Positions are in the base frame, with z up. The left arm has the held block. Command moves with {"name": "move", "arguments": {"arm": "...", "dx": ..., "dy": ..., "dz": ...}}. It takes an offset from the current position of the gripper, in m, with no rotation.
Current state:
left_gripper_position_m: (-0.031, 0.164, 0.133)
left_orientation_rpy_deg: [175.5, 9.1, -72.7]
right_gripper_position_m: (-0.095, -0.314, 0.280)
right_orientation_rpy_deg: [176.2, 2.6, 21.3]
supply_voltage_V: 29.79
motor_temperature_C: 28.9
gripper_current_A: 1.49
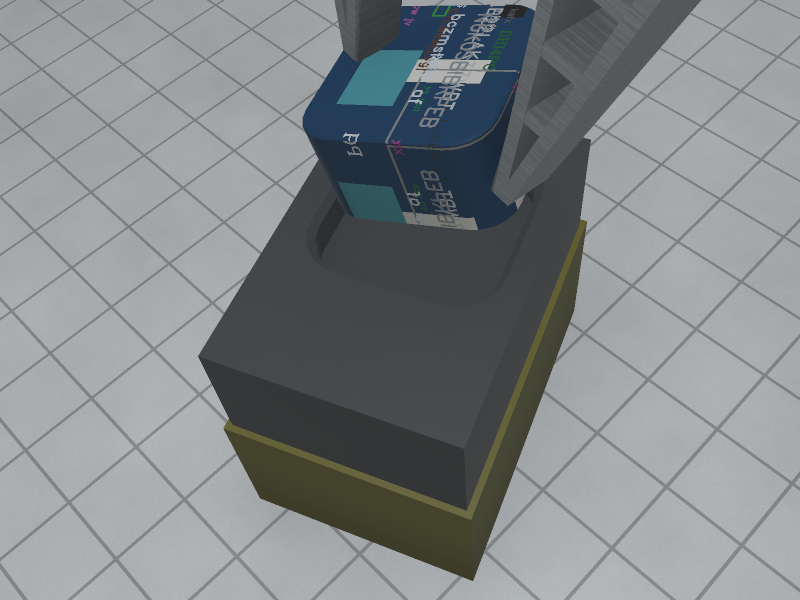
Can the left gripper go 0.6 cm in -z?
{"name": "move", "arguments": {"arm": "left", "dx": 0.000, "dy": 0.000, "dz": -0.006}}

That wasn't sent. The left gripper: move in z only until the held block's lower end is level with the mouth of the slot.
{"name": "move", "arguments": {"arm": "left", "dx": 0.000, "dy": 0.000, "dz": -0.025}}
